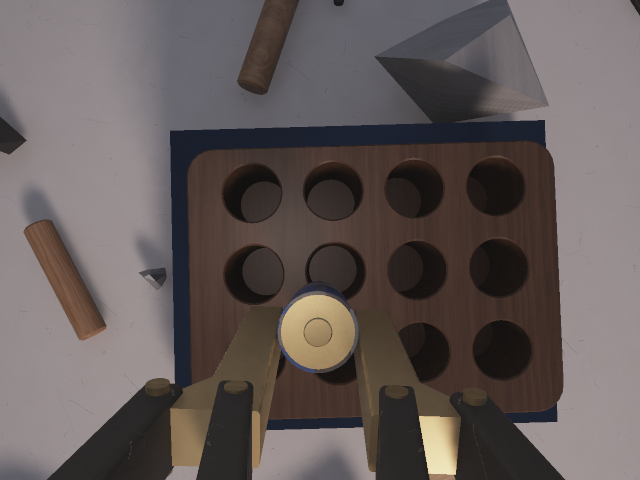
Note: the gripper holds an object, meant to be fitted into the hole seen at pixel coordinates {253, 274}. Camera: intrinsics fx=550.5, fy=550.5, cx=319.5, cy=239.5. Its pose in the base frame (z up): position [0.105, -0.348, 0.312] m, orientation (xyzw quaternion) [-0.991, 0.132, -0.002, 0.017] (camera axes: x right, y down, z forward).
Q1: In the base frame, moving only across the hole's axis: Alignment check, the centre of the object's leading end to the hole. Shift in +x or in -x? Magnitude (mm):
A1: 20.9 mm -x
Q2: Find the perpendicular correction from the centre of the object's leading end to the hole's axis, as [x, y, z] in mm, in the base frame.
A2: [-20.9, 19.2, 0.0]
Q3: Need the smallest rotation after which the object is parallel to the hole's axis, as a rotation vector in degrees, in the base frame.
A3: [0, 0, 0]
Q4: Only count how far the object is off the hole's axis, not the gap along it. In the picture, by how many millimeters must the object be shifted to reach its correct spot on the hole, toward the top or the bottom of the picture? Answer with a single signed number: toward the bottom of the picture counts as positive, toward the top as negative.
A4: -13.0 mm
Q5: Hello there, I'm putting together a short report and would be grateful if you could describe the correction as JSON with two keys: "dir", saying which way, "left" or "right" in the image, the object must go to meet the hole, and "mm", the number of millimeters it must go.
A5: {"dir": "left", "mm": 25.2}
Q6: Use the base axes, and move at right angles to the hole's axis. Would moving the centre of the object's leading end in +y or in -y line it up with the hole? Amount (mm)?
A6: 19.2 mm +y
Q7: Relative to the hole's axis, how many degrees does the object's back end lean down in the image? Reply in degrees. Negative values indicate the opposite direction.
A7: 0
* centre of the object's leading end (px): [318, 308]
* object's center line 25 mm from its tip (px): [318, 314]
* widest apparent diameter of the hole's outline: 58 px
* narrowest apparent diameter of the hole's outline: 58 px
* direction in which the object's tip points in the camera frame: [0.00, 0.04, 1.00]
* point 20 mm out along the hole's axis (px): [246, 275]
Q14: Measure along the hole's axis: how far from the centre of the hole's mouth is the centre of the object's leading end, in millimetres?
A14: Can't tell exactly from nearly end-on: probably 0 to 14 mm. A side view would settle it.
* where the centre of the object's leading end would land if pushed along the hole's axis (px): [318, 308]
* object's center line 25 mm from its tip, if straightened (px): [318, 315]
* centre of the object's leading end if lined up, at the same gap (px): [253, 274]
